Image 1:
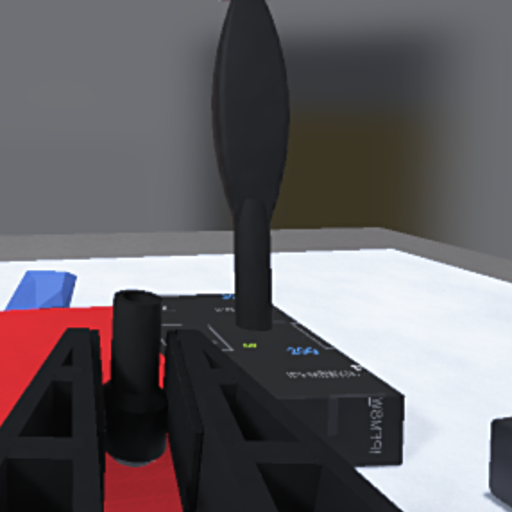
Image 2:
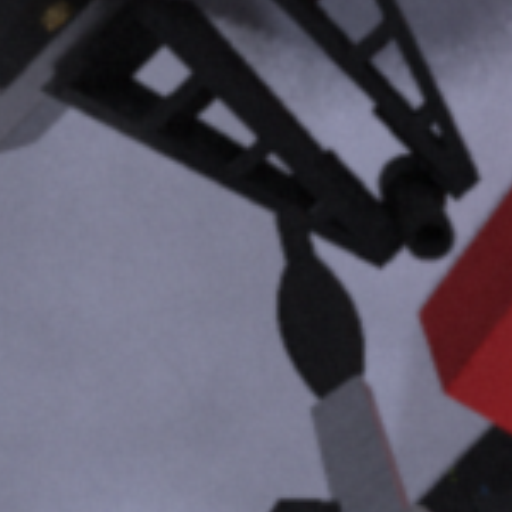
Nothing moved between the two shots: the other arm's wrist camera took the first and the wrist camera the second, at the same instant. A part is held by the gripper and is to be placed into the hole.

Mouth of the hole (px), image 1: [137, 297]
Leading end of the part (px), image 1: [253, 326]
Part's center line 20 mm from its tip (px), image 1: [250, 158]
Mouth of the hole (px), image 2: [430, 238]
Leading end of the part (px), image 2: [289, 218]
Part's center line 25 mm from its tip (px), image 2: [317, 315]
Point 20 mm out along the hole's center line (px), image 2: [455, 304]
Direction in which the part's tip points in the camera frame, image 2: [-0.11, -0.35, 0.93]
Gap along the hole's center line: 2.9 mm
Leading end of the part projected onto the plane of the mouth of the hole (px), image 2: [288, 210]
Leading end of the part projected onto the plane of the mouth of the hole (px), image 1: [252, 350]
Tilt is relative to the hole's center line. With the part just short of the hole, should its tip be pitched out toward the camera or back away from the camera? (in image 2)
Back away from the camera
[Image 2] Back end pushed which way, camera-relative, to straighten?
Toward the camera.
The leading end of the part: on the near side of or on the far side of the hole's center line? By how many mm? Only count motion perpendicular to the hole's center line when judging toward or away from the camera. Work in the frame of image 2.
9.0 mm to the near side
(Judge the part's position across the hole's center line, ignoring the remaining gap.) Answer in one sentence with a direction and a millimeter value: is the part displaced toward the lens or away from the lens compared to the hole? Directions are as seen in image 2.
It is displaced 9.0 mm toward the lens.
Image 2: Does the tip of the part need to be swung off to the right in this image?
Yes.
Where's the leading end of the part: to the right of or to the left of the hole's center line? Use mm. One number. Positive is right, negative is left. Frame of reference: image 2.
-18.9
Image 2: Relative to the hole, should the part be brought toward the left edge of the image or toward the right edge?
It should be brought toward the right edge.
